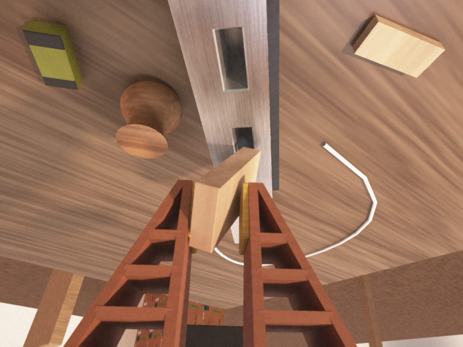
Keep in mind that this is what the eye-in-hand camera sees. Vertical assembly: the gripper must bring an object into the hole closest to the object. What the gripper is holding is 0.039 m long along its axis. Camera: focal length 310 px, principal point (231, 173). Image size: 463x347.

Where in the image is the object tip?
(248, 172)

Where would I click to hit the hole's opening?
(243, 146)

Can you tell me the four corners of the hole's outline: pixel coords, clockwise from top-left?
(231, 128), (251, 127), (255, 162), (237, 162)

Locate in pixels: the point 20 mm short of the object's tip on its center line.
(229, 191)

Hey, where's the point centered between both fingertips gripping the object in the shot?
(220, 193)

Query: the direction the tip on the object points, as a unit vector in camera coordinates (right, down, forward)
[0.32, -0.29, 0.90]

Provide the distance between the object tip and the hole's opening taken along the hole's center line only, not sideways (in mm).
5.7 mm

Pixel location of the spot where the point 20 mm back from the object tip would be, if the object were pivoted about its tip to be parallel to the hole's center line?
(247, 224)

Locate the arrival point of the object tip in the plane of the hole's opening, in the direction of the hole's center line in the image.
(248, 159)

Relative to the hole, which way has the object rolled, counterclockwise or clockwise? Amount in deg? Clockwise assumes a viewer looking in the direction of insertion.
clockwise, 8 degrees

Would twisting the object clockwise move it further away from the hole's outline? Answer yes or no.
Yes

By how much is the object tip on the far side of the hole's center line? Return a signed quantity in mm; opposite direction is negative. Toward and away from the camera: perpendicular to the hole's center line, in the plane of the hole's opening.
6.9

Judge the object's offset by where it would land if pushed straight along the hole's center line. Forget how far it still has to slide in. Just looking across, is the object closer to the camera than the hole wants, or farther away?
farther away

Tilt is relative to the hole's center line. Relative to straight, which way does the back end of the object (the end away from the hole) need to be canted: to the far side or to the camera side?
Far side

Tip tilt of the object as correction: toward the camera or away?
As correction, the tip should be tilted 36° toward the camera.

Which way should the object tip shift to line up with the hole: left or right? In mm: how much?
left, 1.8 mm

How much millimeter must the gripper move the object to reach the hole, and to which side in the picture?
1.8 mm to the left

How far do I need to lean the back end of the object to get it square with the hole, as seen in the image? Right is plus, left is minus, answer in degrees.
16°

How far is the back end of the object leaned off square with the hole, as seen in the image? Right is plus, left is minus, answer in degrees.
-16°
